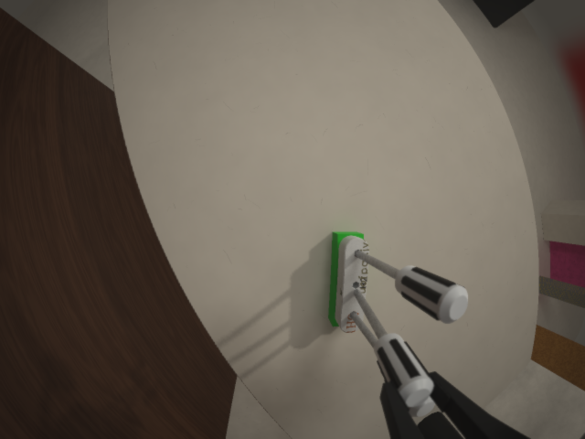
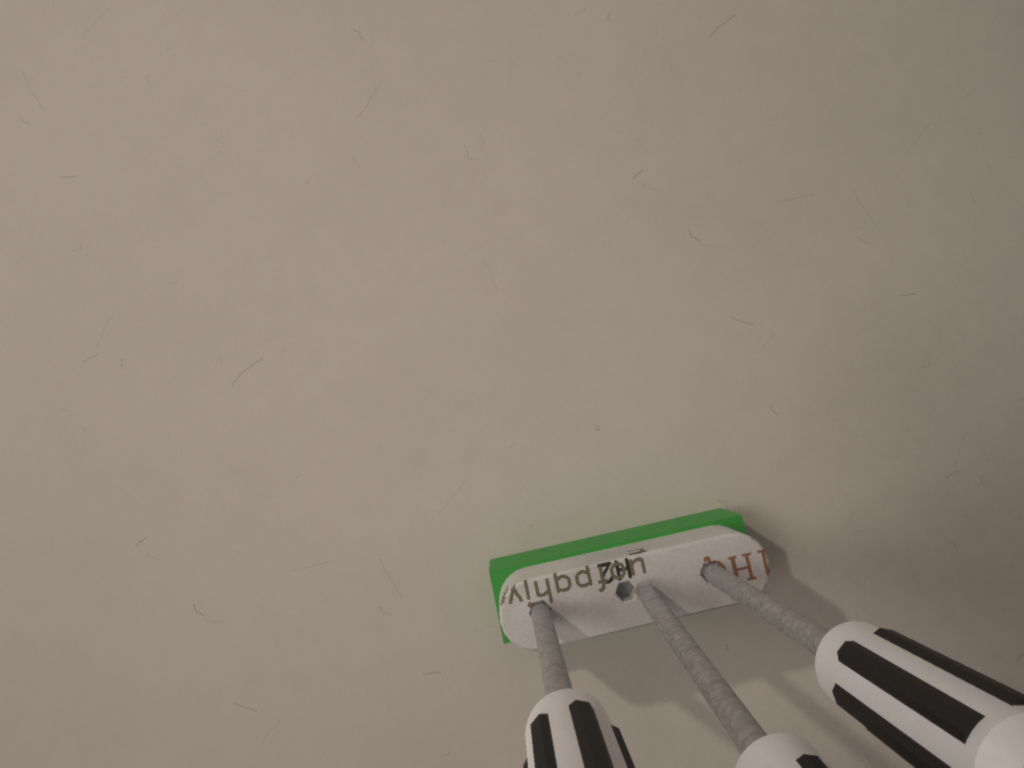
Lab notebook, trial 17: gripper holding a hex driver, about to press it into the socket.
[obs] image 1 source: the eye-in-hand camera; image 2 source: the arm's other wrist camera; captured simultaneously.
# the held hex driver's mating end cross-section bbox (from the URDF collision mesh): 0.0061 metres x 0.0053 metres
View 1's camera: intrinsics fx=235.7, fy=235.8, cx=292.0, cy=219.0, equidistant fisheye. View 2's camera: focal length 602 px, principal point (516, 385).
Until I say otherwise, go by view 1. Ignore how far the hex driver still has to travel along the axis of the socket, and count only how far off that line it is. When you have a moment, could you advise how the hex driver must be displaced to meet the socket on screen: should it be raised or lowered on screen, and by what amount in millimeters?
Raised, 5.2 mm
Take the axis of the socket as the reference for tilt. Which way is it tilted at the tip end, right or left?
right
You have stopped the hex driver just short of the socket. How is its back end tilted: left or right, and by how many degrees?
Left, 7.5°
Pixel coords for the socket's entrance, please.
(355, 285)
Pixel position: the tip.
(356, 291)
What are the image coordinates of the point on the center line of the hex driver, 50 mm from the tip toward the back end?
(371, 316)
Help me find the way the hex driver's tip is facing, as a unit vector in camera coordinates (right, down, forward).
[0.05, -0.05, 1.00]
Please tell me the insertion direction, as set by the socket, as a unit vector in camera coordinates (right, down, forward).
[-0.08, -0.05, 1.00]
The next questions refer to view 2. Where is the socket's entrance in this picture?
(626, 591)
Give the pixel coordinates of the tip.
(643, 589)
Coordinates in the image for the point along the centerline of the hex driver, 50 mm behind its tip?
(700, 669)
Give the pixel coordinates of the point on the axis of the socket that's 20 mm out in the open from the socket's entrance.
(640, 609)
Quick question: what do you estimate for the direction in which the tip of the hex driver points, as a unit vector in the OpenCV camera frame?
[-0.06, -0.04, 1.00]
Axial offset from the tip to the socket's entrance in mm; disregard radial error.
2.2 mm
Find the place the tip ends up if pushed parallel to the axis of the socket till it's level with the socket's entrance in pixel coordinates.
(641, 587)
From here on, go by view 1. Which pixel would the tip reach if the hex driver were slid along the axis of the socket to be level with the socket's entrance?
(355, 291)
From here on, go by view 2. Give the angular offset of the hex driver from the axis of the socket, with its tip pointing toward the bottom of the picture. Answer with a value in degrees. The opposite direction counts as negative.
-7.3
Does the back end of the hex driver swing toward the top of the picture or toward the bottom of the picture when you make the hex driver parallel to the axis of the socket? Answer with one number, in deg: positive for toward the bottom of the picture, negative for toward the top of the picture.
-7.3
